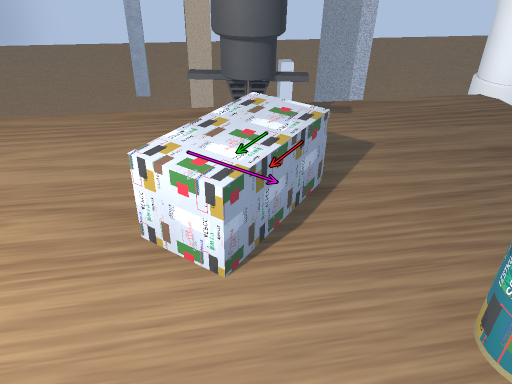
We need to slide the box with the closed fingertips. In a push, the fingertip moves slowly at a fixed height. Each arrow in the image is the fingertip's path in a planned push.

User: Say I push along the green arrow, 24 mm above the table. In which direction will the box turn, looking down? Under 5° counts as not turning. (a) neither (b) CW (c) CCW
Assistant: c

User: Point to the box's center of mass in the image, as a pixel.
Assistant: (241, 169)
